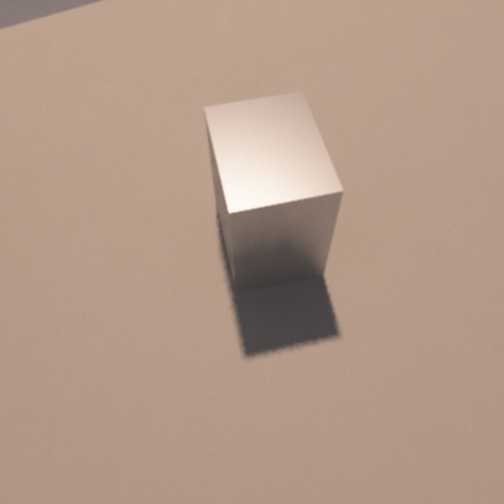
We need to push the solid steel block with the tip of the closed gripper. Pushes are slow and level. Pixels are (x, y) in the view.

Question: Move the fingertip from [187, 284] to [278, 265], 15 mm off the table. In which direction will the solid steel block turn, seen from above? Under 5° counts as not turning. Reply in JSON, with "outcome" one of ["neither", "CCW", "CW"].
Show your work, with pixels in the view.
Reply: In the view, it goes mostly right.
The center of mass is at [267, 196]. Projected to the push's height, it's at [267, 215].
The push's line passes below the center of mass.
Pushing right, below the center of mass, turns it counterclockwise.
Answer: {"outcome": "CCW"}
